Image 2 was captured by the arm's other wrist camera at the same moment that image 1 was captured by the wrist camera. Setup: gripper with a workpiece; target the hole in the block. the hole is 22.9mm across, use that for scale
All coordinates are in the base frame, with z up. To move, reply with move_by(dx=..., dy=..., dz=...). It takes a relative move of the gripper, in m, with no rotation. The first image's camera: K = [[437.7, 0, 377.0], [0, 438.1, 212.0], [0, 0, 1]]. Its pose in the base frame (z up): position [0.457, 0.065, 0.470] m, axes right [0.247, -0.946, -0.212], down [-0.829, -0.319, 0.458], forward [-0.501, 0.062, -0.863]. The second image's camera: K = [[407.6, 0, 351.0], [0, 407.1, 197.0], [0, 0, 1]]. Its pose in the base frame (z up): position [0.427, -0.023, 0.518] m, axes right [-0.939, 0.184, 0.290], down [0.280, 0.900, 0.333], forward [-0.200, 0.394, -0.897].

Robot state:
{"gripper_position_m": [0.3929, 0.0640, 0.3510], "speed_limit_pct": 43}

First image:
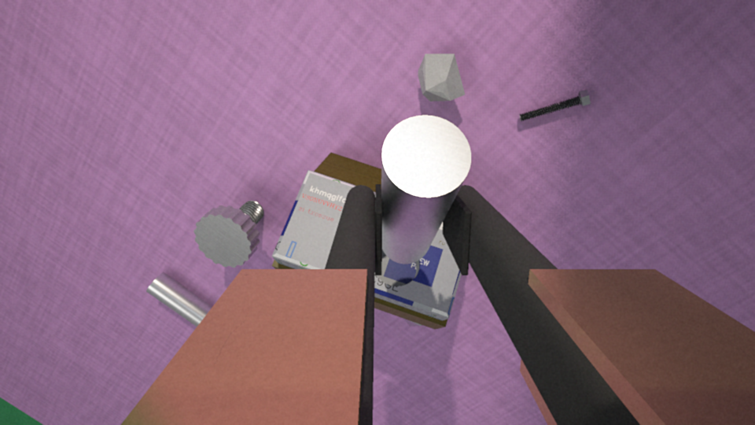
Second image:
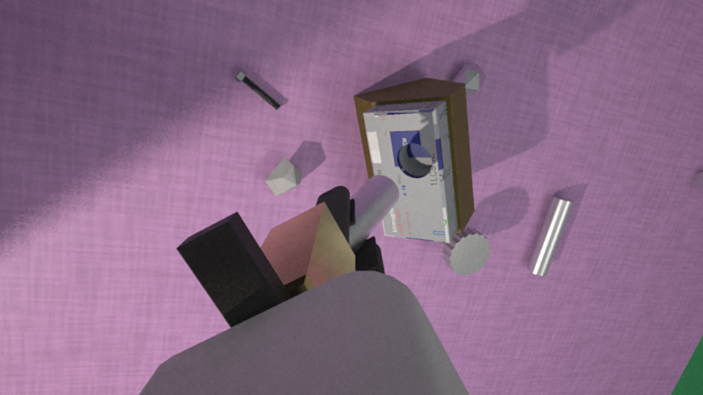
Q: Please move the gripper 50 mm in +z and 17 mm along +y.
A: move_by(dx=0.0000, dy=0.0170, dz=0.0500)
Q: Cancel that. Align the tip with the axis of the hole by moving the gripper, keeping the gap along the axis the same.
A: move_by(dx=-0.0006, dy=-0.0003, dz=0.0006)
